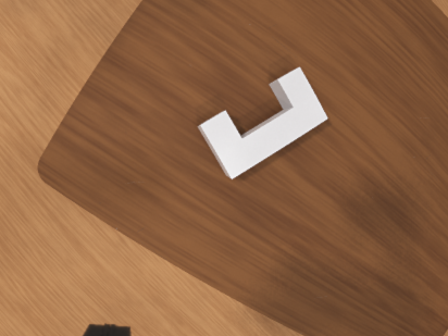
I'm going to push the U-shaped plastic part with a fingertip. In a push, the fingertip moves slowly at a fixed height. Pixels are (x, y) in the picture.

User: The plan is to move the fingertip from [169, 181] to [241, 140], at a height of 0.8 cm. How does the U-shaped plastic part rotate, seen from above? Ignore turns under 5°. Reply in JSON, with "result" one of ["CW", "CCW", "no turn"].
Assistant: {"result": "no turn"}
